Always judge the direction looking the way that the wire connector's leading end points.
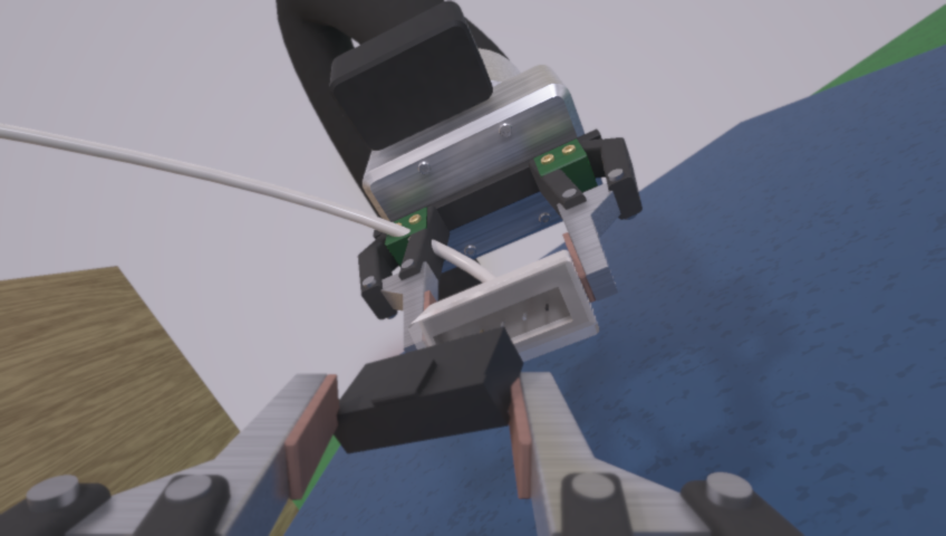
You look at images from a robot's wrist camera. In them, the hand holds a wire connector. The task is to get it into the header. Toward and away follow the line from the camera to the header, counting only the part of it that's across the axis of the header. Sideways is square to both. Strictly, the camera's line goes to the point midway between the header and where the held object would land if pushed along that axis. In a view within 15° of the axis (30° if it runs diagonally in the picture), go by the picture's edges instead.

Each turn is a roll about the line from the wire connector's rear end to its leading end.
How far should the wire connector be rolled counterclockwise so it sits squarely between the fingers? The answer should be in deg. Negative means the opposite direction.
-28
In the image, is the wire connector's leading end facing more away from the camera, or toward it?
Away
